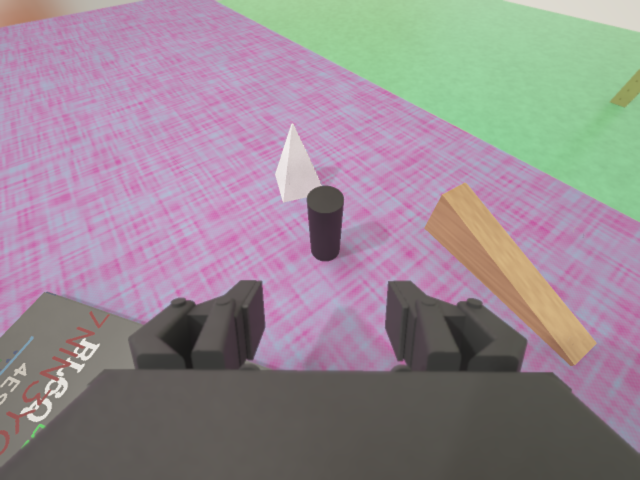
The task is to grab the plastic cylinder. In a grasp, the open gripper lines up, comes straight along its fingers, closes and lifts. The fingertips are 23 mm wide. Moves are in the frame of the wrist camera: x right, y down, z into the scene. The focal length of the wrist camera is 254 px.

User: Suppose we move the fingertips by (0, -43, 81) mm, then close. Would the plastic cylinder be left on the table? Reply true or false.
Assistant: false

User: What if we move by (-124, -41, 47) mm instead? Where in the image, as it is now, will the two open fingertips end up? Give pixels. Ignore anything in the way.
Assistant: (81, 218) and (165, 218)

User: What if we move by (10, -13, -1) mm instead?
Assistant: (287, 274) and (411, 274)
